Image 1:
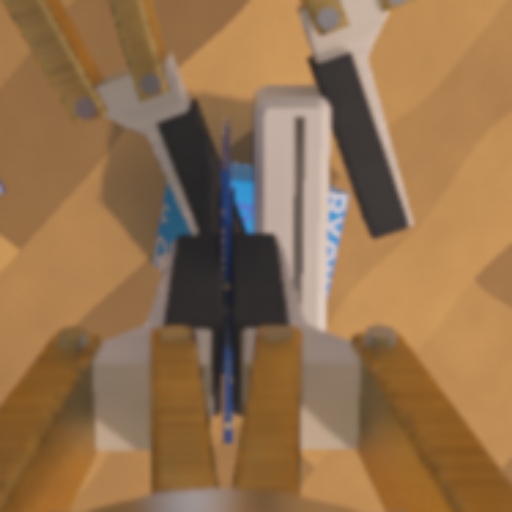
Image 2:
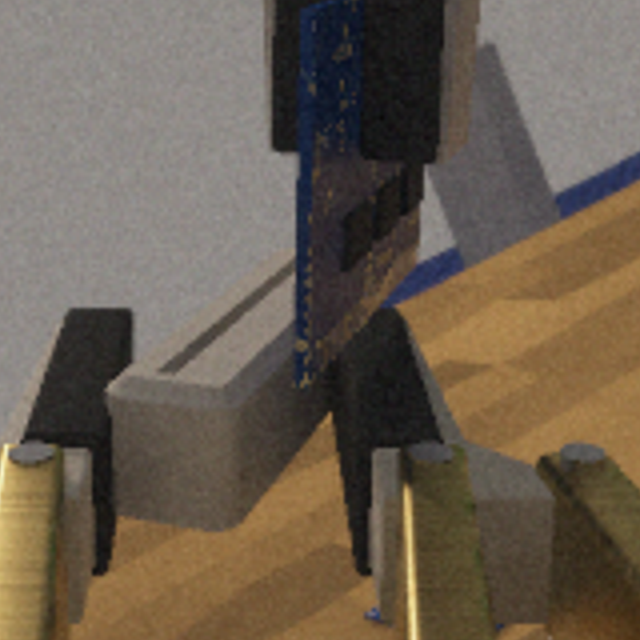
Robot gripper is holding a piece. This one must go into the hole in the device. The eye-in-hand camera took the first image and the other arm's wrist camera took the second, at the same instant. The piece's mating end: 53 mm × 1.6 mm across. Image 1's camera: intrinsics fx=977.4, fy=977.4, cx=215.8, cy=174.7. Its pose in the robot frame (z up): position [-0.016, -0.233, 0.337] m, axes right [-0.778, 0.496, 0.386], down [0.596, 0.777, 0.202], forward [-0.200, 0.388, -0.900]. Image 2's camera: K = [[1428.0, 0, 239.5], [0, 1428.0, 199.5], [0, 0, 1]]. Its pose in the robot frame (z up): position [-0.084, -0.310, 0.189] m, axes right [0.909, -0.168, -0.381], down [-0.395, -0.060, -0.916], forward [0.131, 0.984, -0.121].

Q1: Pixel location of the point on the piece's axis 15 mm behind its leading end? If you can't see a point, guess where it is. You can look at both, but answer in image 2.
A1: (367, 200)

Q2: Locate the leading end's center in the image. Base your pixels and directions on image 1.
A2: (227, 237)

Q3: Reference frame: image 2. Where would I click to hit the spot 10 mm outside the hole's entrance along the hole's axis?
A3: (246, 229)

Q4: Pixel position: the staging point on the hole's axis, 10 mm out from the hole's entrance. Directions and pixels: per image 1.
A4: (301, 252)

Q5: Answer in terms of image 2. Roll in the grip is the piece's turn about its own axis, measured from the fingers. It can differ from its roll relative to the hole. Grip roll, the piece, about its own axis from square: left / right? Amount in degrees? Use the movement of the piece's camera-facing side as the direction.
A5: 0.0°

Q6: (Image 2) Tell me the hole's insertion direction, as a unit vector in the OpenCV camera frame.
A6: [-0.01, 0.97, 0.23]

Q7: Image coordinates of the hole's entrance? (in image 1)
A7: (298, 236)

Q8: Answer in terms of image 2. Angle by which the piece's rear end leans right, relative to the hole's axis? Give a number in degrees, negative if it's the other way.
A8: 0.0

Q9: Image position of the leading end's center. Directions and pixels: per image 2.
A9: (364, 318)

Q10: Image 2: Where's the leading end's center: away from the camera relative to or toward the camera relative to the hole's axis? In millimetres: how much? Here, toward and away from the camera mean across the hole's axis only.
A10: Toward, 4.4 mm

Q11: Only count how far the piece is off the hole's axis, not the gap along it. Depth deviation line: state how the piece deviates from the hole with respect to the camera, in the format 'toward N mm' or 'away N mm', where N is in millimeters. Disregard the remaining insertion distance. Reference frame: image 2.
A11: toward 4.4 mm

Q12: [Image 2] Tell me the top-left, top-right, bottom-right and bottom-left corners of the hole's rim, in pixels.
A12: (154, 372), (300, 252), (315, 254), (174, 375)

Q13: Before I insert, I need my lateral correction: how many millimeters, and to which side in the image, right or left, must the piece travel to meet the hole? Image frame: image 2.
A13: 14.9 mm, left

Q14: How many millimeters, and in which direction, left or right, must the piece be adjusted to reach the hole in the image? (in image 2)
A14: 14.9 mm, left

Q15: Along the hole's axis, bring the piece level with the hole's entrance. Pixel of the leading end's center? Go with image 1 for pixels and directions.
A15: (227, 237)

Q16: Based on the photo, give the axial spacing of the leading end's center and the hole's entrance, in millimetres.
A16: 0.1 mm

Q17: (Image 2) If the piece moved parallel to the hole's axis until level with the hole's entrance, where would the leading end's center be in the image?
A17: (364, 319)

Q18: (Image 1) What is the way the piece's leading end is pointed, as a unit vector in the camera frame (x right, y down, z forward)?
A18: [0.01, -0.27, 0.96]

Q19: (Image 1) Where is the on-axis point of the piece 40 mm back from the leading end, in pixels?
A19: (226, 311)

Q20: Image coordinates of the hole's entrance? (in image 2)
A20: (245, 305)

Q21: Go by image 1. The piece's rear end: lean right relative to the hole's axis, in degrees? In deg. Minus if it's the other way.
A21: 0.0

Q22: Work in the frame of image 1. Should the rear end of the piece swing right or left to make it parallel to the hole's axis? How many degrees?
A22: 0.0°
